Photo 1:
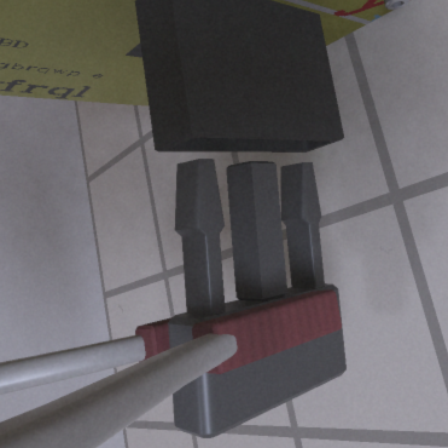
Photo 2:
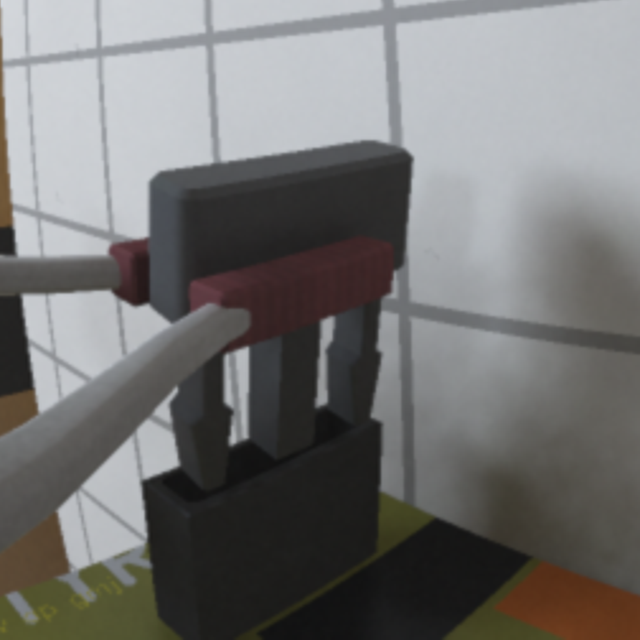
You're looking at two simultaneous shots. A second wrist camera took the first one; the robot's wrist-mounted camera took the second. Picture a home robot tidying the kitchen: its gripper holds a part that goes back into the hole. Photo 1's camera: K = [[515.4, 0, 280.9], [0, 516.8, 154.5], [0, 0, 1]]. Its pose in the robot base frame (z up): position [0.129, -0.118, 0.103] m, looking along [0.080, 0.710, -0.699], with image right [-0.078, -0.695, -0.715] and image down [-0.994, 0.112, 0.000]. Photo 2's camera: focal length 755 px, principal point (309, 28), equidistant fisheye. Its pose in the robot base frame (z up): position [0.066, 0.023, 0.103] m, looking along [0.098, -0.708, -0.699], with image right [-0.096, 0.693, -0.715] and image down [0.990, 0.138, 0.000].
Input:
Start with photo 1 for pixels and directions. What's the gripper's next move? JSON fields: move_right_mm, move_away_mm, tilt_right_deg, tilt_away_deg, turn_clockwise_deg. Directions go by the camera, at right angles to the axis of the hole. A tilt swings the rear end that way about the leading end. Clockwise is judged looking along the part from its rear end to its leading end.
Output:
{"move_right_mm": 2.1, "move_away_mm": -1.8, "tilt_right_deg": 5, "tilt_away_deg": -3, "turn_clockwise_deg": -4}
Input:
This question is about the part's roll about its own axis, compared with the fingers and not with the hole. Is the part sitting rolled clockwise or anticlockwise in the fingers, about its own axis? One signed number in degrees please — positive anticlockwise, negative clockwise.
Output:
-4
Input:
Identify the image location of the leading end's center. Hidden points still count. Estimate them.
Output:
(250, 163)
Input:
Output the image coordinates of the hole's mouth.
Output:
(259, 145)
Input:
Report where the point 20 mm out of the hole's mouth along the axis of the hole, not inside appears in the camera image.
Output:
(276, 249)
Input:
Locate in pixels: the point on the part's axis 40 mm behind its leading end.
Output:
(269, 377)
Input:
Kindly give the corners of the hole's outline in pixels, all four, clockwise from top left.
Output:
(169, 149), (194, 137), (333, 141), (306, 150)
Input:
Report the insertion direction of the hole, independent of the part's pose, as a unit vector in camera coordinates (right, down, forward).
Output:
[-0.17, -0.97, 0.18]
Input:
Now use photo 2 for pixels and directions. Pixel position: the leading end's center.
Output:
(280, 443)
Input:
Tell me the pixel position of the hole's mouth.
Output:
(269, 451)
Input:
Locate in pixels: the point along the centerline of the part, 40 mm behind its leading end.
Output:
(291, 189)
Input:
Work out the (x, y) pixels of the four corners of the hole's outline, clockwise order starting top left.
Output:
(158, 480), (332, 405), (367, 421), (191, 505)
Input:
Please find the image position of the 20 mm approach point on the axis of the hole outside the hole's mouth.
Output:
(267, 334)
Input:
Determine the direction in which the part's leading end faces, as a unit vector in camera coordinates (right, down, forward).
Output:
[-0.05, 1.00, 0.08]
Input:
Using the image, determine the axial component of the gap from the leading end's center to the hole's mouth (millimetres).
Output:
2.9 mm
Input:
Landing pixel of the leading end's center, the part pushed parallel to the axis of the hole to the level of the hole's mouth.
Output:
(280, 459)
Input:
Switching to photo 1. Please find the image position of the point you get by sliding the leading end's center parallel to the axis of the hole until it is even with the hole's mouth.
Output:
(248, 148)
